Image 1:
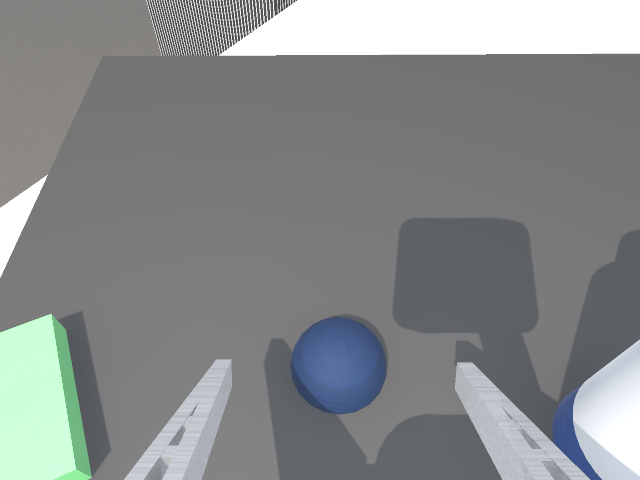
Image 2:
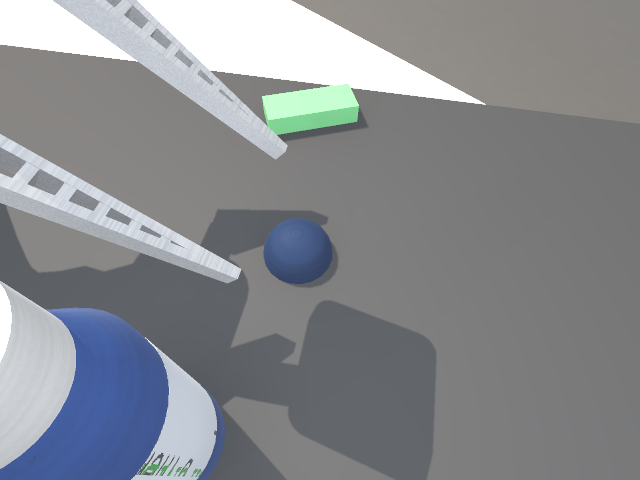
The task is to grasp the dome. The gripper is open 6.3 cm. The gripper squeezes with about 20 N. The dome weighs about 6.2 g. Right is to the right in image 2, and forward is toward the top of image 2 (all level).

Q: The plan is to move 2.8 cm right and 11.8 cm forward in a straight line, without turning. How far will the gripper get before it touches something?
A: All the way
